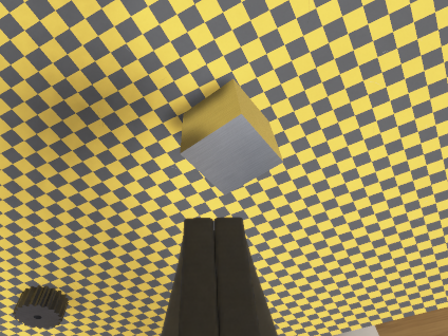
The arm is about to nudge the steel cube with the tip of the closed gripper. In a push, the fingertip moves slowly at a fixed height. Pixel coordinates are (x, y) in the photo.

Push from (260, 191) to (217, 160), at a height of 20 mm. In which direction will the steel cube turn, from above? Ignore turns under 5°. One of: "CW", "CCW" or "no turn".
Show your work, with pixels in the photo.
In the photo, it goes mostly left.
The center of mass is at (229, 135).
The push's line passes below the center of mass.
Pushing left, below the center of mass, turns it clockwise.
Answer: CW
